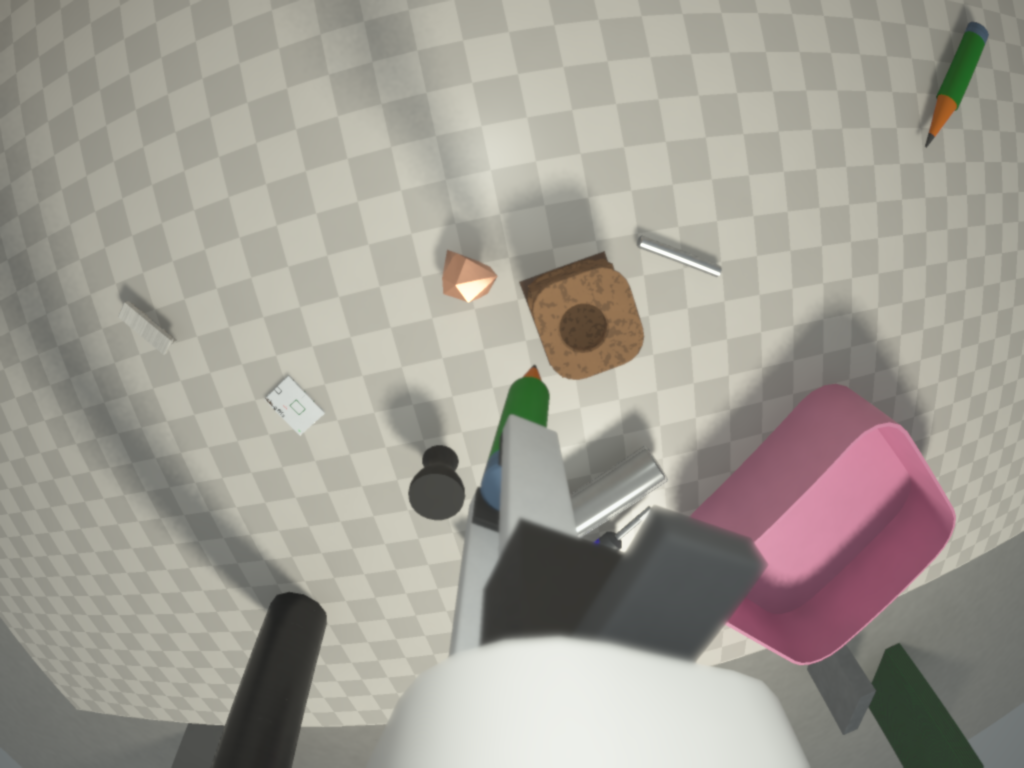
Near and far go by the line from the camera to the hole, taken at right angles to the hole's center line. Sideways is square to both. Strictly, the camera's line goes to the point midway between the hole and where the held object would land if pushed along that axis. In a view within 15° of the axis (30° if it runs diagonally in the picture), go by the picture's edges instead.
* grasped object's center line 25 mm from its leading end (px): (531, 382)
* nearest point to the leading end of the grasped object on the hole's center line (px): (583, 327)
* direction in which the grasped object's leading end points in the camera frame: [0.10, -0.33, 0.94]
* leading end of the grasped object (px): (534, 366)
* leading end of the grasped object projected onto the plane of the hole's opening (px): (534, 366)

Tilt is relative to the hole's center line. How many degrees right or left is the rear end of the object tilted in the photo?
7° left.

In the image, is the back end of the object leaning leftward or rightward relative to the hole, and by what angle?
Leftward, 7°

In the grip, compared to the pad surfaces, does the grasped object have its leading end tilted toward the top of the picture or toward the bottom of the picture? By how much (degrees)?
up, 4°
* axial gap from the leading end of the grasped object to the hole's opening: 0.3 mm
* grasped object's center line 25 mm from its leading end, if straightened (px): (538, 382)
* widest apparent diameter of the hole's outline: 48 px
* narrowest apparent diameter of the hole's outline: 46 px

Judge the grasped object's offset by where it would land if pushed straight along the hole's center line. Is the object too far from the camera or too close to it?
Too far from the camera, by 7.1 mm.
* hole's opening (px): (583, 327)
